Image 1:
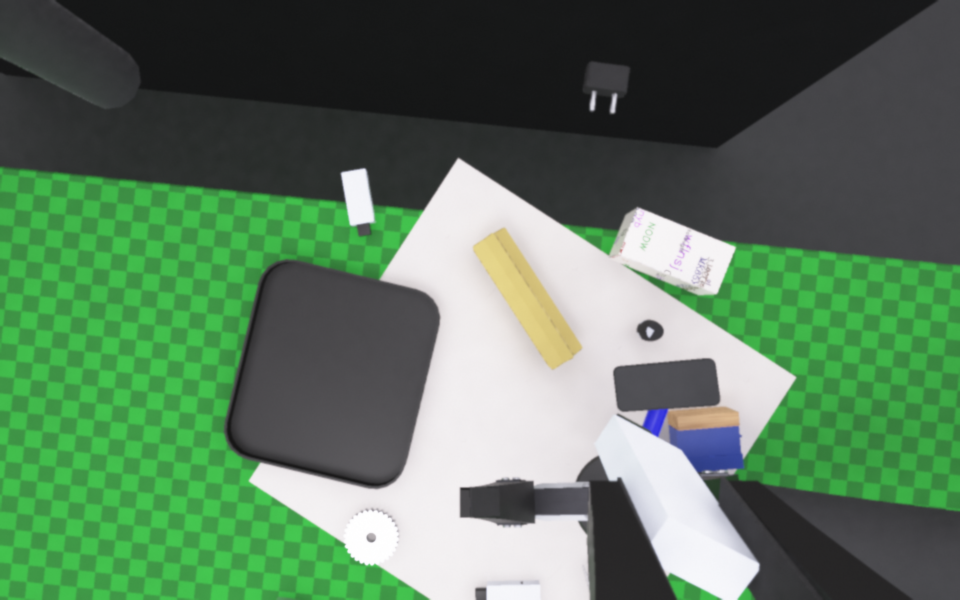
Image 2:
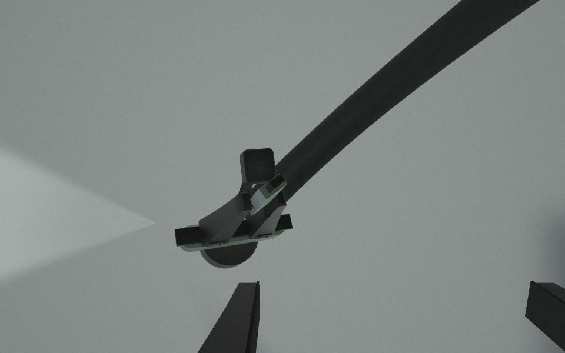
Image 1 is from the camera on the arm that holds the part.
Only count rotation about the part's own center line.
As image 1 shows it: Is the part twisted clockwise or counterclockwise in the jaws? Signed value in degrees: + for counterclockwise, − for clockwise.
-29

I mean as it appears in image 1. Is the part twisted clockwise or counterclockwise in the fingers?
Clockwise
